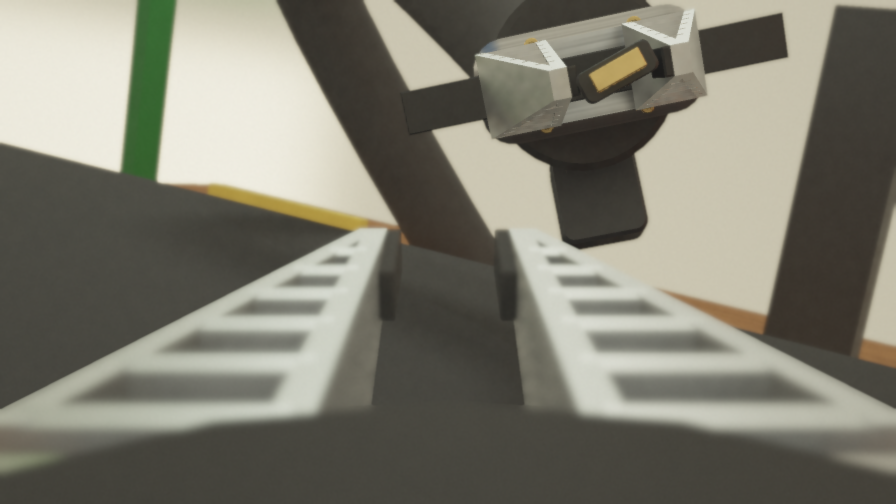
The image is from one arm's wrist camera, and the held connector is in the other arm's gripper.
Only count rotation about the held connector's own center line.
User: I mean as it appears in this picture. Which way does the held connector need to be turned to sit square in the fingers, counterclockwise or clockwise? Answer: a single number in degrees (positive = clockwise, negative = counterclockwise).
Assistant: 18.0
